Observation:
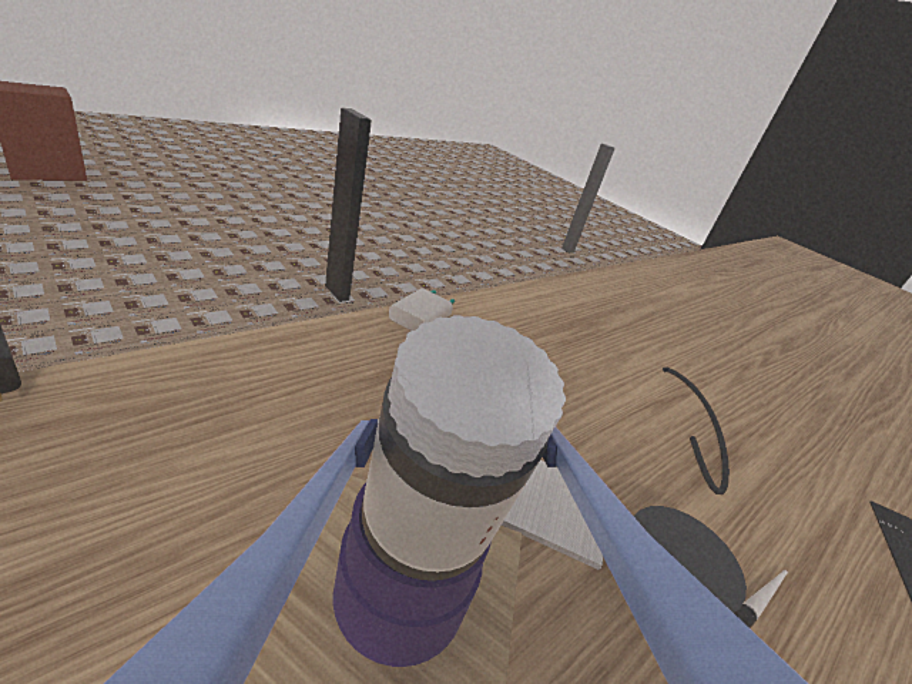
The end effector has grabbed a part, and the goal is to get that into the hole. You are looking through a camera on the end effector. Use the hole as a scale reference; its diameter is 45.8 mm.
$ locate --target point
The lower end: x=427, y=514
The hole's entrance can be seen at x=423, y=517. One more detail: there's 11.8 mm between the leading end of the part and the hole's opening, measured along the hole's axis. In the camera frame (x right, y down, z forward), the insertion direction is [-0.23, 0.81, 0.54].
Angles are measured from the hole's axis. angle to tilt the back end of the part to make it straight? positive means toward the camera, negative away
-8.2°
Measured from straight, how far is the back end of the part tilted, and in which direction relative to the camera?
8.2°, toward the camera
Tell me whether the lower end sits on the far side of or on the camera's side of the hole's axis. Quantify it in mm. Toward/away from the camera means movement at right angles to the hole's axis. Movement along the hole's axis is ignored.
Camera's side, 7.3 mm
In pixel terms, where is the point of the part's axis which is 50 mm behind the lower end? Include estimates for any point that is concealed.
x=463, y=422
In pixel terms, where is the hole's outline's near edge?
x=405, y=576
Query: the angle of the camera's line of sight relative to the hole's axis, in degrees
36.9 deg
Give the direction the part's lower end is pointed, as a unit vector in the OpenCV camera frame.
[-0.23, 0.72, 0.66]
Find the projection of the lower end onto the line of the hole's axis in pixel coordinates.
x=430, y=496
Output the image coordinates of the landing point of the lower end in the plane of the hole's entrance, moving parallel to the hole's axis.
x=420, y=535
